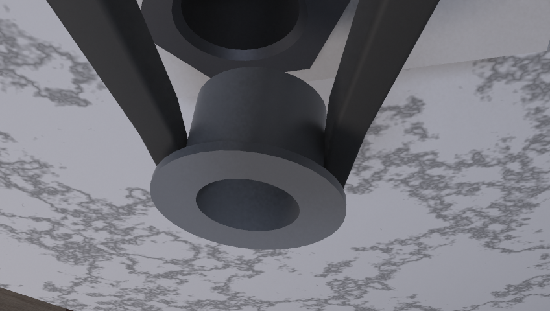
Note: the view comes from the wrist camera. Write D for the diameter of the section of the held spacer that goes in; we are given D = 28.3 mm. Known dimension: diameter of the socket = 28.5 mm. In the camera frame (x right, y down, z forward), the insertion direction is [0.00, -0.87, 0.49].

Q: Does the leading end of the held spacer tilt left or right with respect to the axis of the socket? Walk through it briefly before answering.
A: Leading end at [261, 111]
20 mm back along its center line: [250, 190]
If it were straight, that would be at [260, 194]
The difference has a component of 10.5 px left
At about 5.01 px/mm, that's 10.5 / 5.01 = 2.1 mm
Its rear end leans asin(2.1 / 20) = 6° that way, so its leading end points right
Answer: right

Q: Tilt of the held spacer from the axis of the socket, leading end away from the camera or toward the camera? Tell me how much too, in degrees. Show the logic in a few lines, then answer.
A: Leading end at [261, 111]
20 mm back along its center line: [250, 190]
If it were straight, that would be at [260, 194]
The difference has a component of 3.0 px toward the camera
At about 2.24 px/mm, that's 3.0 / 2.24 = 1.3 mm
Its rear end leans asin(1.3 / 20) = 4° that way, so its leading end points away from the camera
Answer: away, 4°

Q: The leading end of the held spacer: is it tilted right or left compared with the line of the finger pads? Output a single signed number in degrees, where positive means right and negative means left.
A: 6
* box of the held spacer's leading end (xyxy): [197, 66, 326, 149]
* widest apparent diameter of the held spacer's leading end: 130 px
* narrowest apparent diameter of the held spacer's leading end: 81 px
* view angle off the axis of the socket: 47°
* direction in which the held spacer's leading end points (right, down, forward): [0.10, -0.83, 0.55]

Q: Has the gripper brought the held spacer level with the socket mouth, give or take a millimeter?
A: no
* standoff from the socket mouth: 27.2 mm
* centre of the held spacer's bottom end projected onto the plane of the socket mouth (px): [263, 18]
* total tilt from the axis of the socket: 7°
